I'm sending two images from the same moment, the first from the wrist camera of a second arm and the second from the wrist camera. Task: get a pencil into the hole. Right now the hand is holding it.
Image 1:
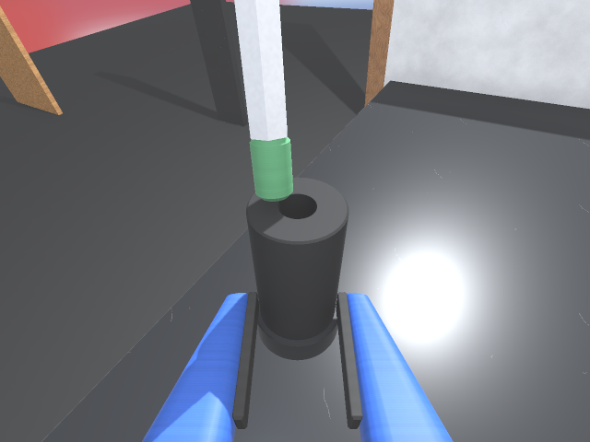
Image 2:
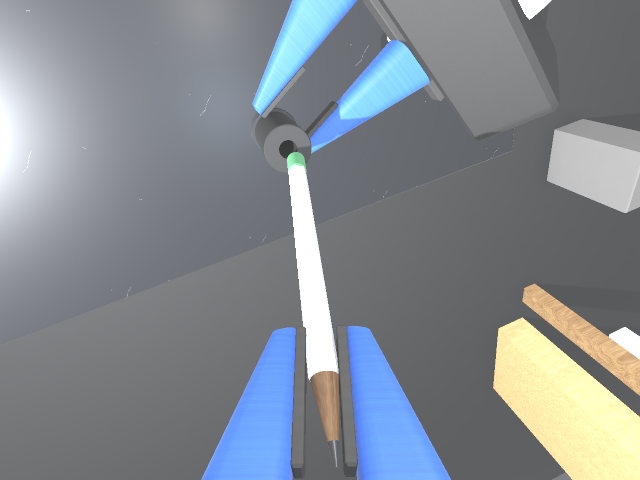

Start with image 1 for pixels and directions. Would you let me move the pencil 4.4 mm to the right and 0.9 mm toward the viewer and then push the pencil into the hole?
Not yet. Tilt the pencil's rear end 2° to the right and 15° toward the viewer, pivoting on its leading end. Then make that move, and guide it straight in.
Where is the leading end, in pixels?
[274, 195]
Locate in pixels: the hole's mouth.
[297, 205]
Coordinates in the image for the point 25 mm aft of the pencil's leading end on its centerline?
[261, 50]
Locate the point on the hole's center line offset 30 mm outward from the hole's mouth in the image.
[297, 33]
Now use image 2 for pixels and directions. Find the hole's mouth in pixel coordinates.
[288, 149]
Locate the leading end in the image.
[295, 159]
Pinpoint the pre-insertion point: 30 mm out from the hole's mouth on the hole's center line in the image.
[304, 170]
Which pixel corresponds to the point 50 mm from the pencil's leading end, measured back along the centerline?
[305, 233]
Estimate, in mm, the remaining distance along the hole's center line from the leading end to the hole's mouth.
1.9 mm
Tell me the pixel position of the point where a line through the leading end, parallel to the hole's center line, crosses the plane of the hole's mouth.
[294, 157]
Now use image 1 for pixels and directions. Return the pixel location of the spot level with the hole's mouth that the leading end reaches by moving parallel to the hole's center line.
[275, 203]
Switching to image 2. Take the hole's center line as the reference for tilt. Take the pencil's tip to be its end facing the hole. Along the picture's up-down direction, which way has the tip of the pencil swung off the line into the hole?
Upward
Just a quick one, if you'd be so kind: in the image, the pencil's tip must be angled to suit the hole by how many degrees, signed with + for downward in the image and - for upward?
+12°
